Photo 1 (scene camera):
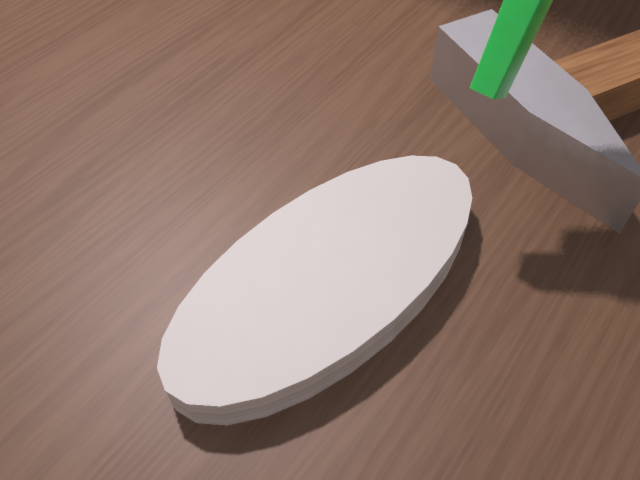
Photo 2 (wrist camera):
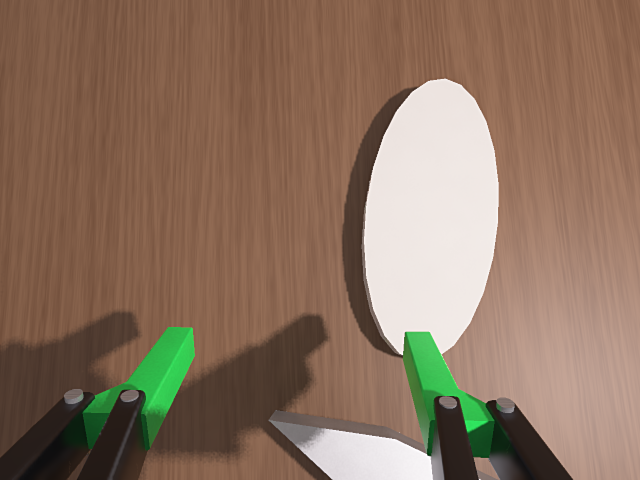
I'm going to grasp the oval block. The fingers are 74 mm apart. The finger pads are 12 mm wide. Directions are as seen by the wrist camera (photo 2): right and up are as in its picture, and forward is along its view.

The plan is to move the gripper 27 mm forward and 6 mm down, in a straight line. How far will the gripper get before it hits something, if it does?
All the way

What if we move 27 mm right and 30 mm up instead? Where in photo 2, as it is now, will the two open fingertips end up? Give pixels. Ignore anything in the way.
[269, 256] and [479, 259]

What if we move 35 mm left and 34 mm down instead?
[95, 439] and [304, 443]

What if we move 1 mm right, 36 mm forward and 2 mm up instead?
[217, 321] and [392, 324]

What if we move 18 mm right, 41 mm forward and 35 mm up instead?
[259, 242] and [429, 245]

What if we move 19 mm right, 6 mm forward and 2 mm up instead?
[251, 334] and [454, 337]

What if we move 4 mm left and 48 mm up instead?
[183, 206] and [392, 209]

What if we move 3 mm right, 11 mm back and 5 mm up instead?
[195, 334] and [419, 338]

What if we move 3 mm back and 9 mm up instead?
[192, 319] and [406, 323]
